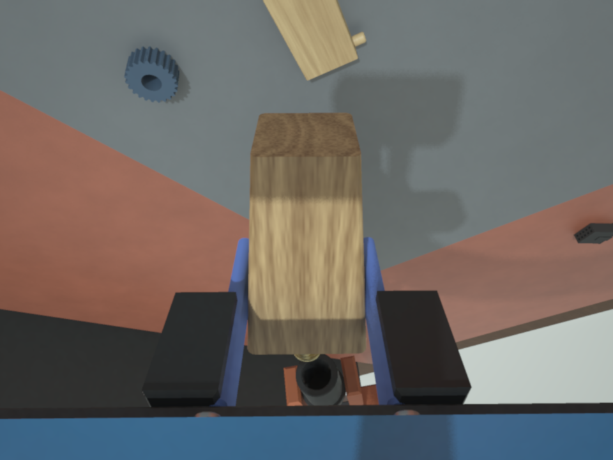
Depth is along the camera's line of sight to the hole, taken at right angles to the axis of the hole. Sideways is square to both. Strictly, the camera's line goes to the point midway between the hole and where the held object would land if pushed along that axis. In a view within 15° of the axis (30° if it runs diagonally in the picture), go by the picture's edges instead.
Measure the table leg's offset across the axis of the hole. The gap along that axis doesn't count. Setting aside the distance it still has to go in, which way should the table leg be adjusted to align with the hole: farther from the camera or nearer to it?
Nearer
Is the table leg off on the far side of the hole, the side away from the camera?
Yes
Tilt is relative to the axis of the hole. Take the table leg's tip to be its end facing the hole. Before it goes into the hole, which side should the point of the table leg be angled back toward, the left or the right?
It should be angled back toward the right.
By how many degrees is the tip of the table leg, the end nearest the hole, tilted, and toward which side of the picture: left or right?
15° to the left
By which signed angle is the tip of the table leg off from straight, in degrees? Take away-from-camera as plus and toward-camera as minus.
-12°
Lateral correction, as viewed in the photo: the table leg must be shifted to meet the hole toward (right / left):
Left
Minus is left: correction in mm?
-0.9 mm
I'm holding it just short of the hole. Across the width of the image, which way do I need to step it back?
To the left.
